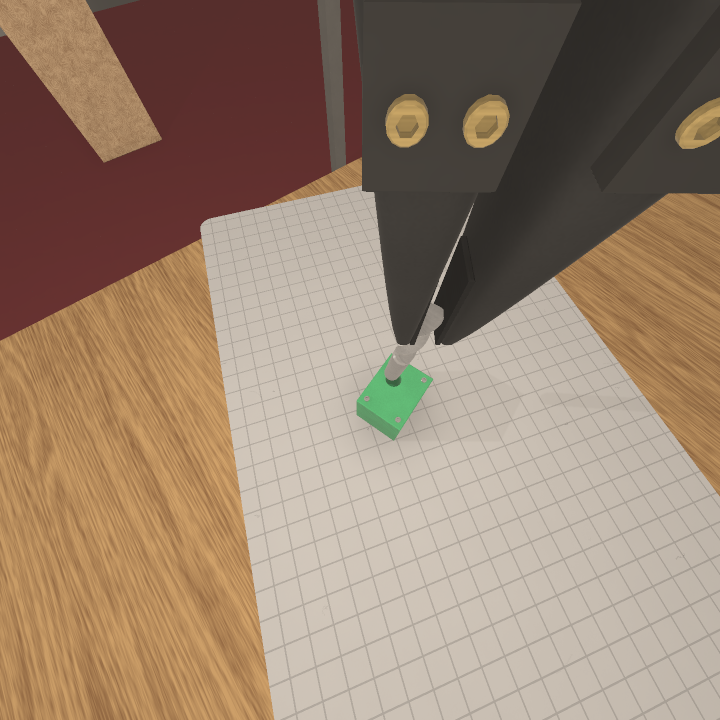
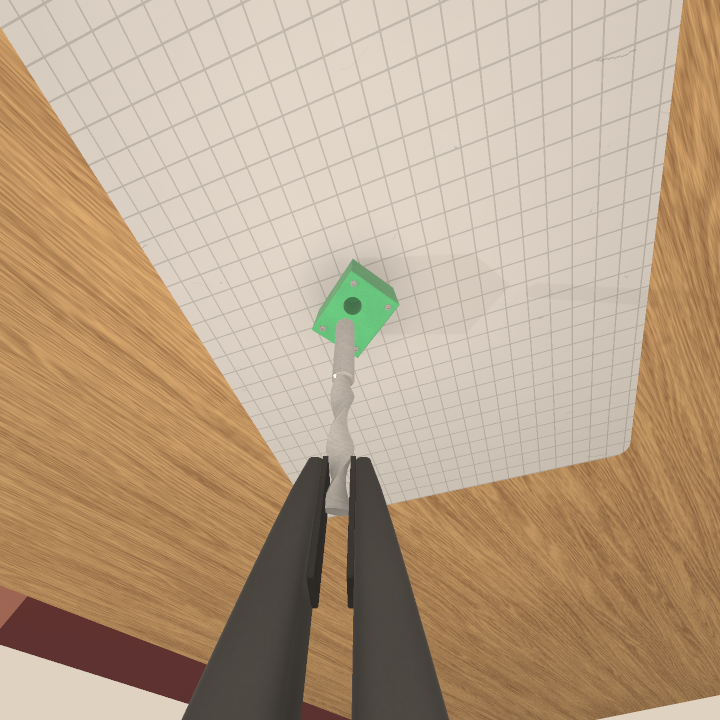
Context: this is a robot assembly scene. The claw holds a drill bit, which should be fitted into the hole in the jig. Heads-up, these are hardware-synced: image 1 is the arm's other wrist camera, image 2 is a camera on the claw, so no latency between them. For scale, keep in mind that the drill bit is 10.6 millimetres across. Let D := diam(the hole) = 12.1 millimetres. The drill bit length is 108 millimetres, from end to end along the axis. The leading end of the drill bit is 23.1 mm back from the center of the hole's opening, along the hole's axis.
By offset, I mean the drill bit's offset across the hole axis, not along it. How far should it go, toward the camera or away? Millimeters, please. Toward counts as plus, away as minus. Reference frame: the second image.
+5 mm
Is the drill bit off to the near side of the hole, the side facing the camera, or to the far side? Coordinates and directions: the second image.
far
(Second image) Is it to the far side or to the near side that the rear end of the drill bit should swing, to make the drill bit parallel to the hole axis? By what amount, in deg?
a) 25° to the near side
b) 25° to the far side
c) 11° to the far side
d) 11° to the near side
d
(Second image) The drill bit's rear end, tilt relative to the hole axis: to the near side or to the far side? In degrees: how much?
Far side, 11°
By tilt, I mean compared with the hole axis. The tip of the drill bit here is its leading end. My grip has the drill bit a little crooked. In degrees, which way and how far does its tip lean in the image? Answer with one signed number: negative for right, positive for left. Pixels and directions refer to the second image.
2°
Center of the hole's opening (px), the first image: (393, 379)
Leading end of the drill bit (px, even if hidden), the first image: (391, 373)
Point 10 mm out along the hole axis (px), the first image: (395, 374)
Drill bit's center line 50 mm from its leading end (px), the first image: (403, 354)
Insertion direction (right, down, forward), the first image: [0.00, 0.41, 0.91]
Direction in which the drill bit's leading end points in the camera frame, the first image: [-0.02, 0.24, 0.97]
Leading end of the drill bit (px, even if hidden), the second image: (345, 325)
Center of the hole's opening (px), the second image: (352, 306)
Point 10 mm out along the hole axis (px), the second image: (352, 311)
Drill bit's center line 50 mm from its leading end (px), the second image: (343, 384)
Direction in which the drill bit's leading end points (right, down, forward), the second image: [-0.02, -0.63, 0.78]
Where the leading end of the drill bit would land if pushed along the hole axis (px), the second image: (346, 312)
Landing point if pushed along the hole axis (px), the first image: (388, 384)
